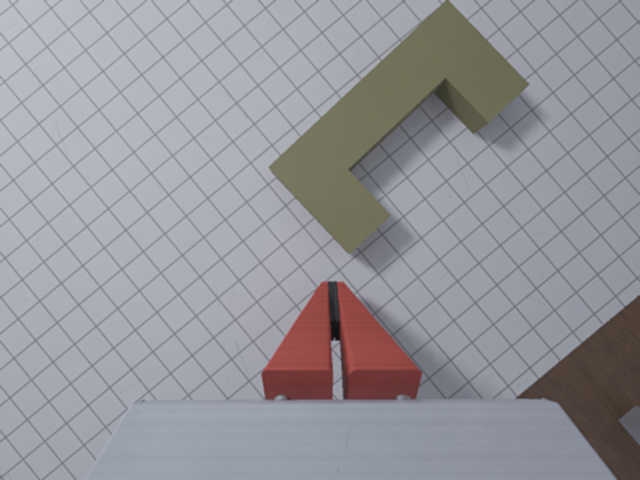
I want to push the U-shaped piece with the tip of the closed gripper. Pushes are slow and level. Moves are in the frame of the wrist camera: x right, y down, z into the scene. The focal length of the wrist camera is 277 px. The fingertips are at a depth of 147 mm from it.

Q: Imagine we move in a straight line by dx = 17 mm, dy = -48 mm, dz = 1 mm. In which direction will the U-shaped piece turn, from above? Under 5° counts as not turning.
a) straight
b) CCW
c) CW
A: a

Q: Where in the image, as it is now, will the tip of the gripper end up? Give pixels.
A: [363, 199]

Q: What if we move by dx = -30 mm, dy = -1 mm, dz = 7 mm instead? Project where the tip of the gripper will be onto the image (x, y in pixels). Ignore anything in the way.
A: [278, 285]

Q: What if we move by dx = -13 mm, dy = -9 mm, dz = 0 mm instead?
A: [307, 273]

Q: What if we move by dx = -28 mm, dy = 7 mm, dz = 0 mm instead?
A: [280, 303]

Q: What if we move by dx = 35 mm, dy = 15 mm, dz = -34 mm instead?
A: [421, 342]
